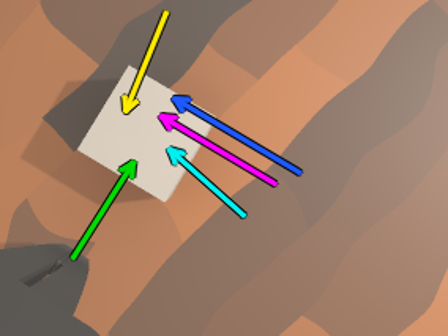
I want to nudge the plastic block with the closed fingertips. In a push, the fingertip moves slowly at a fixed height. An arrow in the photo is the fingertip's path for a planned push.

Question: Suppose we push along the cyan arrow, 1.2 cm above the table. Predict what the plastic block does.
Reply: It slides along with almost no turn.
